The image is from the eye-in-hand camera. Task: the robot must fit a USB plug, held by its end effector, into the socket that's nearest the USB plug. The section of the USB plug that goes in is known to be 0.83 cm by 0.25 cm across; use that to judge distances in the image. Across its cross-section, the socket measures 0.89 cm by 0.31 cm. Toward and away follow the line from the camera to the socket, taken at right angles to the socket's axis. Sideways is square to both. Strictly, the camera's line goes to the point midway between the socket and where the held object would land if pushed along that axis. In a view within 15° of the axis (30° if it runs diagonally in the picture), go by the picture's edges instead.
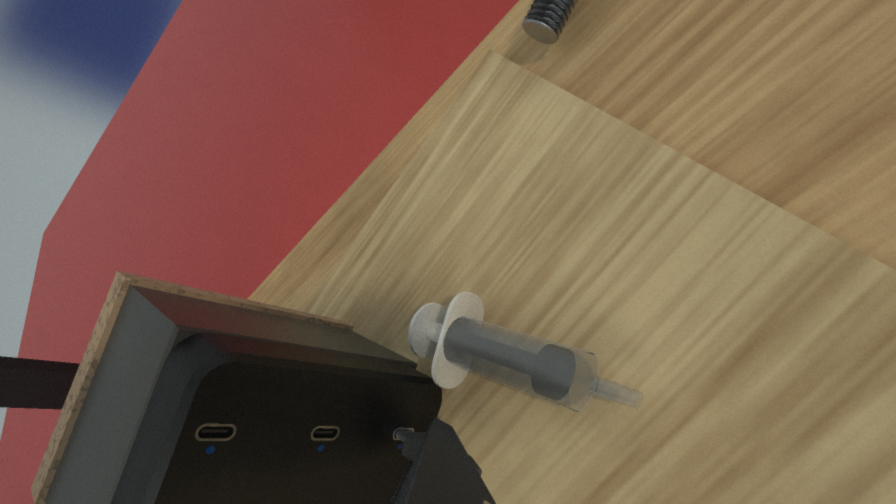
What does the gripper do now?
It's lined up and straight, so guide it straight in.

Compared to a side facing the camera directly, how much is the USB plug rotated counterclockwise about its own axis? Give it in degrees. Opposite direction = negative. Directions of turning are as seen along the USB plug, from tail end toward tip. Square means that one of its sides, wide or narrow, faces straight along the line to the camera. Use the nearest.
+21

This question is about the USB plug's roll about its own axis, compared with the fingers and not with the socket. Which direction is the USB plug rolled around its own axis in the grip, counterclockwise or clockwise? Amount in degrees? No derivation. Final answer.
0°
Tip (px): (404,433)
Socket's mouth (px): (403,433)
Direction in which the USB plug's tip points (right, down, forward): [-0.71, -0.17, 0.69]
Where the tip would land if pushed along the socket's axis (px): (403,433)
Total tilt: 0°
